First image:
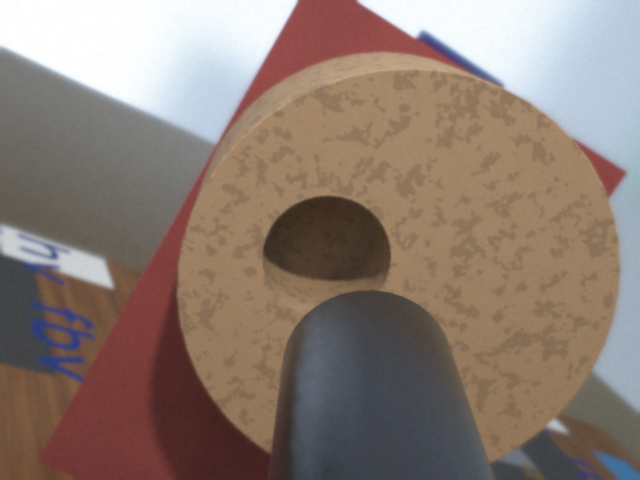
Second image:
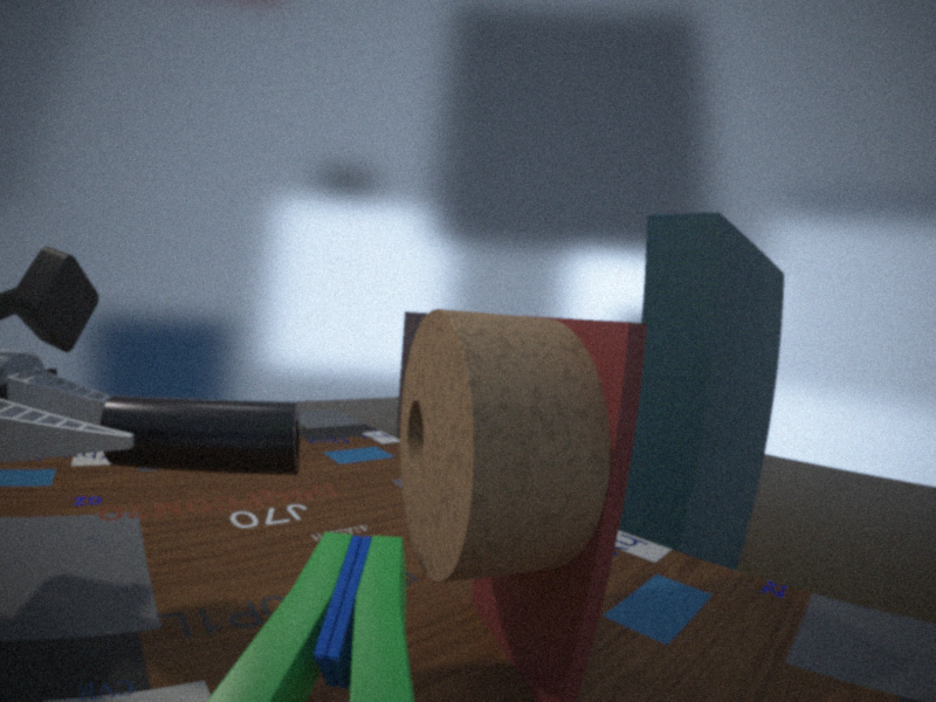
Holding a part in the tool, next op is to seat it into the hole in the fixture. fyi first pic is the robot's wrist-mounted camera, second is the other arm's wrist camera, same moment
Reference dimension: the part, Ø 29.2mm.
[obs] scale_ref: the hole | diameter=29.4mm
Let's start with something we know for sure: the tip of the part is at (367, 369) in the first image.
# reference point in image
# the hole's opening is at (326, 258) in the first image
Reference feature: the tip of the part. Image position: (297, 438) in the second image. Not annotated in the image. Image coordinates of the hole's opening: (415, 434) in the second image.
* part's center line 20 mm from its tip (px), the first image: (373, 431)
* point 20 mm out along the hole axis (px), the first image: (333, 289)
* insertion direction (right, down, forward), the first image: [-0.06, -0.30, 0.95]
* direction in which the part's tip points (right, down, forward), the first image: [0.01, -0.30, 0.95]
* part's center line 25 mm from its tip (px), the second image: (236, 436)
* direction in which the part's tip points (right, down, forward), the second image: [0.96, 0.02, 0.27]
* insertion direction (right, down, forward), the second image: [0.94, 0.05, 0.33]
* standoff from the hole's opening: 49 mm
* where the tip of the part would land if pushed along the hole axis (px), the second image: (417, 440)
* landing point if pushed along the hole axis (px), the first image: (342, 273)

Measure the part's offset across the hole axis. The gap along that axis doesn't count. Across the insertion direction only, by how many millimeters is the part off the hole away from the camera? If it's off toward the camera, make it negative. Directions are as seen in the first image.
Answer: +4 mm

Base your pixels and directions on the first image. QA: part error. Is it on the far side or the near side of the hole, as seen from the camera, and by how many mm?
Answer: Far side, 4 mm

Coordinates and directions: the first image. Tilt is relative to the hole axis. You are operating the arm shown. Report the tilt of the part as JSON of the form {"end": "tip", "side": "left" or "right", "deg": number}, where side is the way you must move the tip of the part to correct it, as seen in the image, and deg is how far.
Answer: {"end": "tip", "side": "left", "deg": 4}

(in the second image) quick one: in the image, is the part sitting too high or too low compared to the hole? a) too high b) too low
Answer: b

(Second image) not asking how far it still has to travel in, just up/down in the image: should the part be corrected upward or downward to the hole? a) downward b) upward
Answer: b
